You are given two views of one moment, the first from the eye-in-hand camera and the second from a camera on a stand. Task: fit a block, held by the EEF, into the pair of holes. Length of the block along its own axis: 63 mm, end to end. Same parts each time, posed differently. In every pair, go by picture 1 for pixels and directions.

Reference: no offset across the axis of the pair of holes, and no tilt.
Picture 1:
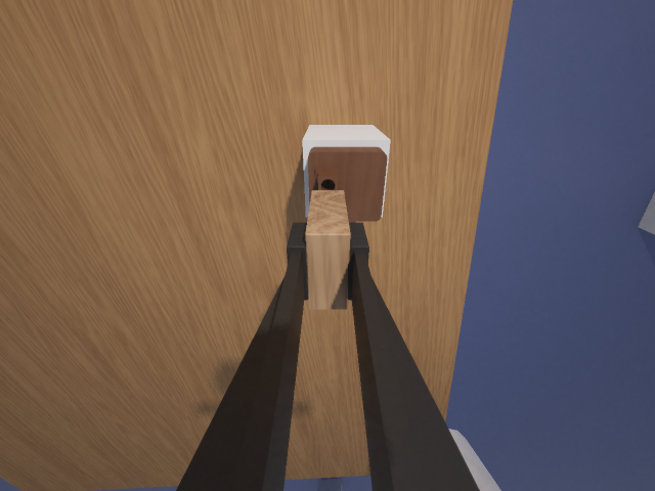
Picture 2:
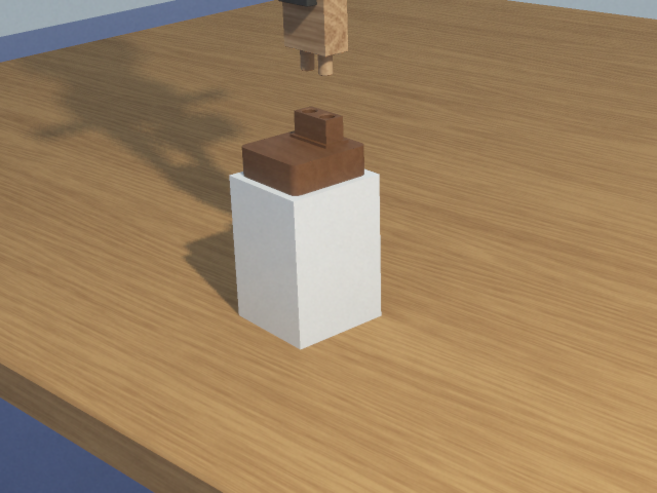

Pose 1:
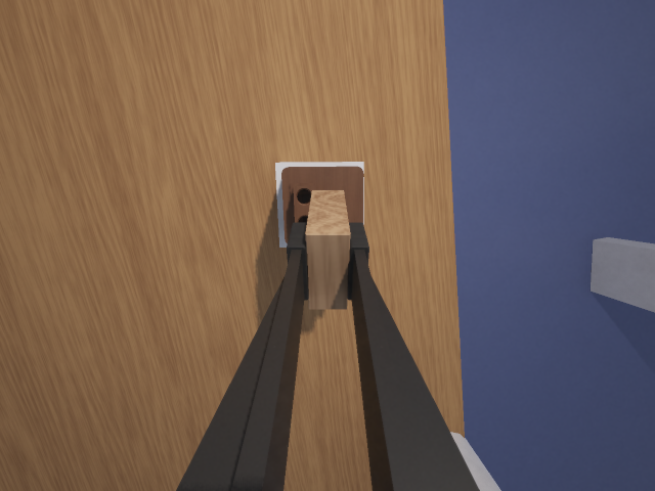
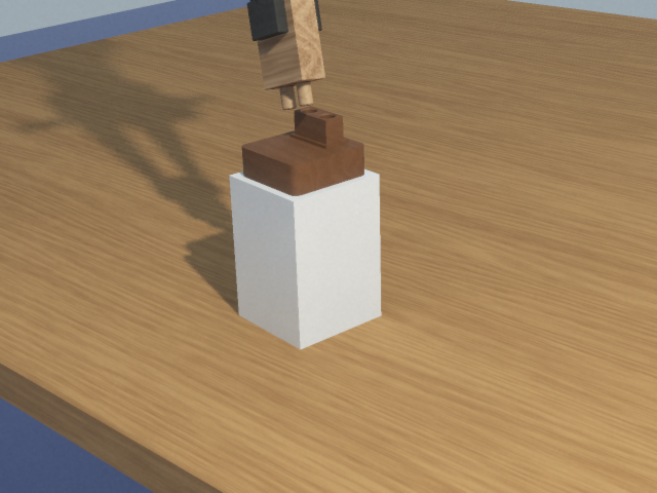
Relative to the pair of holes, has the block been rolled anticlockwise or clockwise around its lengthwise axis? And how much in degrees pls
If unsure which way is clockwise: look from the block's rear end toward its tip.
0 degrees
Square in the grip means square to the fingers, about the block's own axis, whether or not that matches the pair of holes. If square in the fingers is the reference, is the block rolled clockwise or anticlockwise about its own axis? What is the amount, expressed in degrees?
0 degrees
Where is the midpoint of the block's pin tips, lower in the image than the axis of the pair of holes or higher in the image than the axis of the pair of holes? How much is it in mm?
1 mm lower
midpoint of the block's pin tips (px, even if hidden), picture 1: x=327, y=212
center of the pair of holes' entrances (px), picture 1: x=304, y=210
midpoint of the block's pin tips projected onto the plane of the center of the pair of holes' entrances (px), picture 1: x=326, y=212
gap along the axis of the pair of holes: 6 mm

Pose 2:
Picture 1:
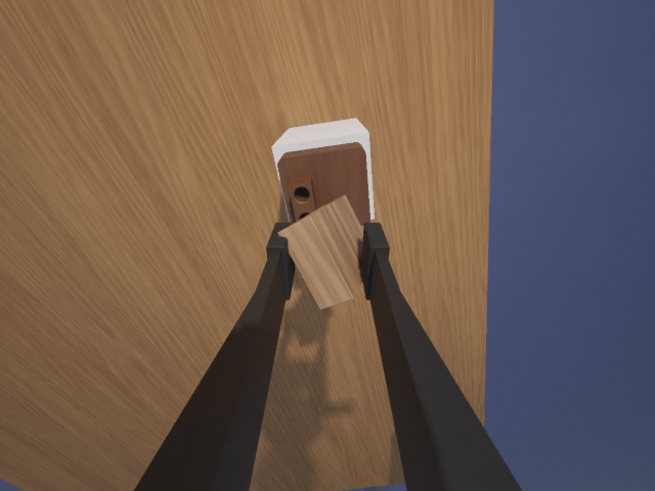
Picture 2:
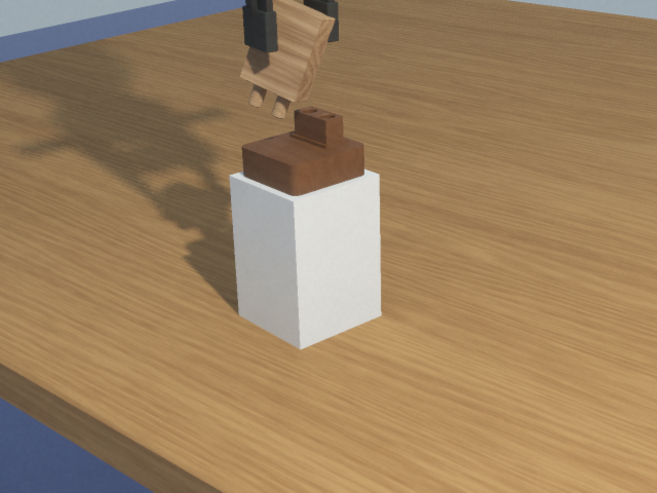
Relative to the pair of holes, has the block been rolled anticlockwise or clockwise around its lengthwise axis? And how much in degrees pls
23 degrees anticlockwise
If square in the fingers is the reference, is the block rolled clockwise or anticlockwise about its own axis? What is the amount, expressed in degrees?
29 degrees anticlockwise
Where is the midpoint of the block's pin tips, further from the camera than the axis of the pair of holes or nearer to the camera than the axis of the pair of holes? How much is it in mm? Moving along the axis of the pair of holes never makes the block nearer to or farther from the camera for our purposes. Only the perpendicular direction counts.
9 mm further
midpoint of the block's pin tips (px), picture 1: x=353, y=224
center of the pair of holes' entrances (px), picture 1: x=304, y=208
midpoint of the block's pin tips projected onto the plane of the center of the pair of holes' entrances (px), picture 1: x=352, y=221
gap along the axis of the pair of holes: 5 mm

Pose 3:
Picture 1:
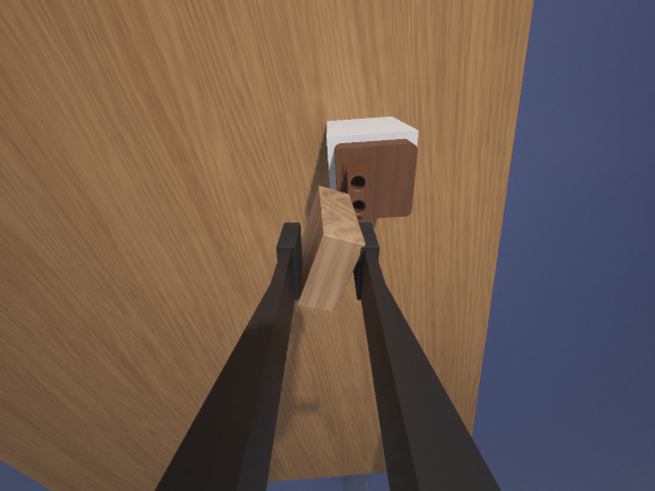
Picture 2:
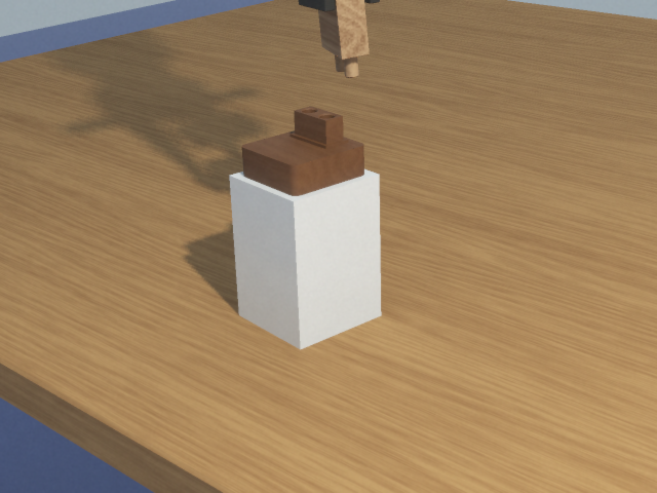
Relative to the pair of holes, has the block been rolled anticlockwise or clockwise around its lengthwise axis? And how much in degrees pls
22 degrees clockwise
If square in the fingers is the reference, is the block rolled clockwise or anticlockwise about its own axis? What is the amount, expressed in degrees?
18 degrees clockwise
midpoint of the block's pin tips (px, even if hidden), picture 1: x=322, y=209
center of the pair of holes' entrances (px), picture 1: x=358, y=195
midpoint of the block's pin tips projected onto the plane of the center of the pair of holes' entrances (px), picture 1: x=322, y=197
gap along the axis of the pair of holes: 19 mm

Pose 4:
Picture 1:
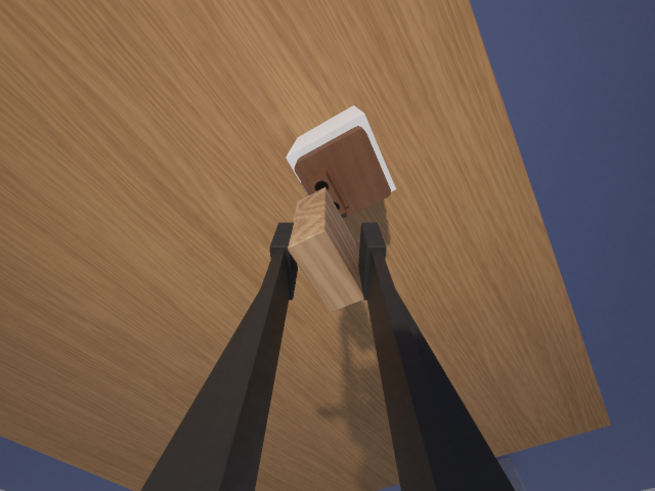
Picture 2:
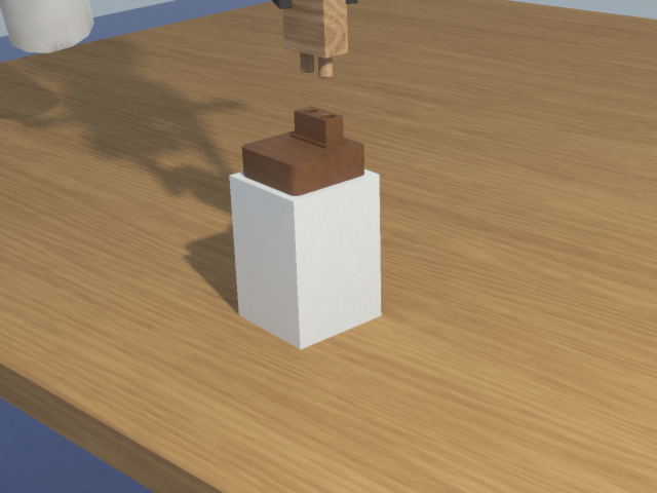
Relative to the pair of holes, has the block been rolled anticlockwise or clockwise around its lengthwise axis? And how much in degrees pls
0 degrees
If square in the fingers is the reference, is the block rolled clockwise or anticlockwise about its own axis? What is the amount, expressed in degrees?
28 degrees anticlockwise
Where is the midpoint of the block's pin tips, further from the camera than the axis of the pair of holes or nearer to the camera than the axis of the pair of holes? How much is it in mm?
0 mm
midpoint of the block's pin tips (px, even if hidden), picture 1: x=327, y=212
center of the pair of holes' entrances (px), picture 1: x=327, y=198
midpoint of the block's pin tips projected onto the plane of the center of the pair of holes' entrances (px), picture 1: x=327, y=199
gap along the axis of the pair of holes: 23 mm

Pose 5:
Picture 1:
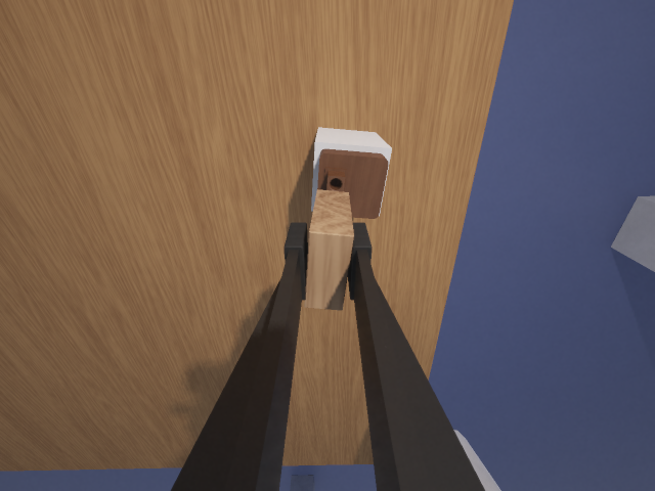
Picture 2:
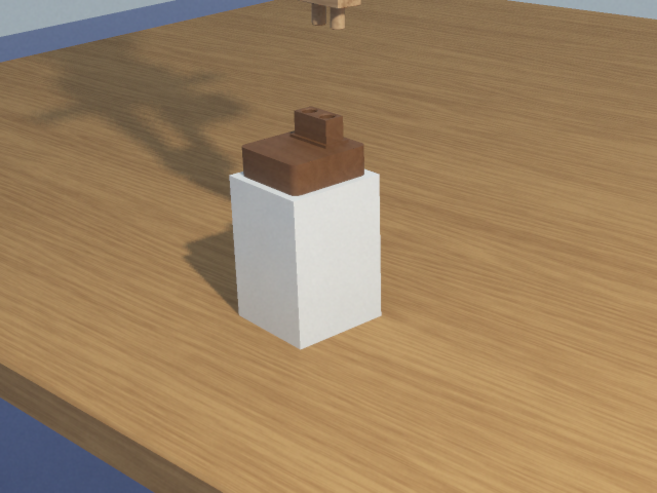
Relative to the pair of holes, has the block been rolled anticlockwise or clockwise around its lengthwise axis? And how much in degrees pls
0 degrees
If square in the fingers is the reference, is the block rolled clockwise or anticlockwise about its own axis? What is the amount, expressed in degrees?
5 degrees clockwise
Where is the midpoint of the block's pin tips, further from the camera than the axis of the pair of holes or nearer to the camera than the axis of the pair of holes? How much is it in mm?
7 mm nearer
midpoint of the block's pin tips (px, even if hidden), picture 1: x=330, y=213
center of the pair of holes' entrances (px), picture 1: x=334, y=195
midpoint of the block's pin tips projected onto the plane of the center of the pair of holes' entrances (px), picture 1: x=329, y=186
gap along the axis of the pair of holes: 51 mm
